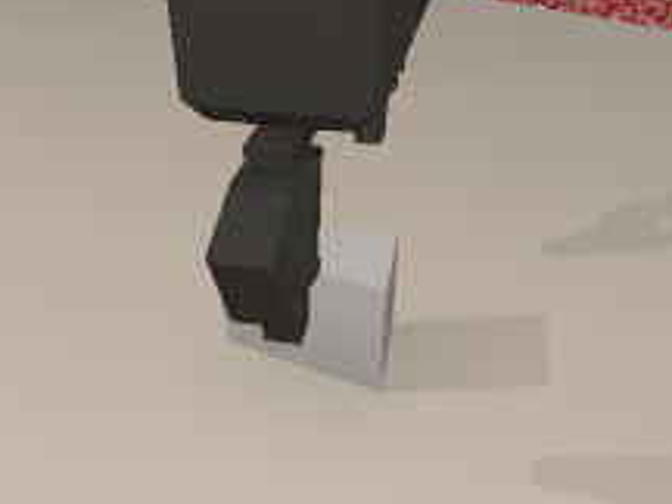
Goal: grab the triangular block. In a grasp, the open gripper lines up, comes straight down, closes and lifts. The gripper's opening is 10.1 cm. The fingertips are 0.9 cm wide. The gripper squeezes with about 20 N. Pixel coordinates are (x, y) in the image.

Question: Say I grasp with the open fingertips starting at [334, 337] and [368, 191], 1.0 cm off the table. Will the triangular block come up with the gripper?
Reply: No.
